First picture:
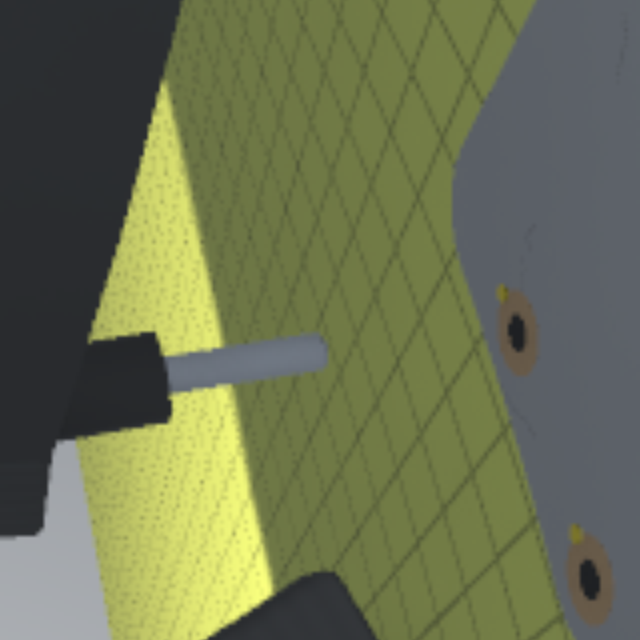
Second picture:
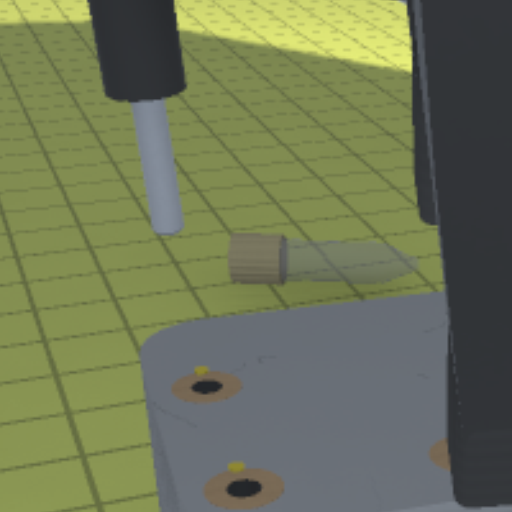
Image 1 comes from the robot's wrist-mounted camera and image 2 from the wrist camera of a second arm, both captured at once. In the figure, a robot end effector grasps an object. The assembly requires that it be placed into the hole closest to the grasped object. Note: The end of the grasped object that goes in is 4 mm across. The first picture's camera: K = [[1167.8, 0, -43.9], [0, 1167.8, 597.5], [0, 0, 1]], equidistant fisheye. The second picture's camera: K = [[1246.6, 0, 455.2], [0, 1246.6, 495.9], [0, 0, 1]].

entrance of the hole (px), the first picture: (517, 333)
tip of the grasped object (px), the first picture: (324, 350)
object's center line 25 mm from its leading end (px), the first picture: (94, 388)
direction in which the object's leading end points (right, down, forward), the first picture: [0.98, -0.18, -0.05]
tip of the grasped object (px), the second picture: (169, 231)
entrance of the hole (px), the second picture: (206, 387)
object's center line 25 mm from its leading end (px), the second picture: (135, 28)
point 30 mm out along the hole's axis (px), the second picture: (184, 170)
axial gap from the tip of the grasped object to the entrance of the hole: 22 mm
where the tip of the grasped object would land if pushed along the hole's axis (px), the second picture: (186, 385)
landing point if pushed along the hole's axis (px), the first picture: (505, 334)
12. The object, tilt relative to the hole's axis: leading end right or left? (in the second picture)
right
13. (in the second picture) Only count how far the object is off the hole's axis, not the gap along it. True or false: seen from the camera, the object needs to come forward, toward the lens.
True
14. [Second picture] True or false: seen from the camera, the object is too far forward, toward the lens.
False
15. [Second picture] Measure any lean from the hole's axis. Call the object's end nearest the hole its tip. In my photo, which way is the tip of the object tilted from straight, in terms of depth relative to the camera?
Away from the camera
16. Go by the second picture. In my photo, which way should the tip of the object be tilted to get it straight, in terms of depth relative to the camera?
Toward the camera
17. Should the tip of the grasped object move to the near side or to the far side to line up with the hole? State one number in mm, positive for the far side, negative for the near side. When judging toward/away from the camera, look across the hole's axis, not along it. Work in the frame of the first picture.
-3
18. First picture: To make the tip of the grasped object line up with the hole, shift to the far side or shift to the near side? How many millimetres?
near side, 3 mm
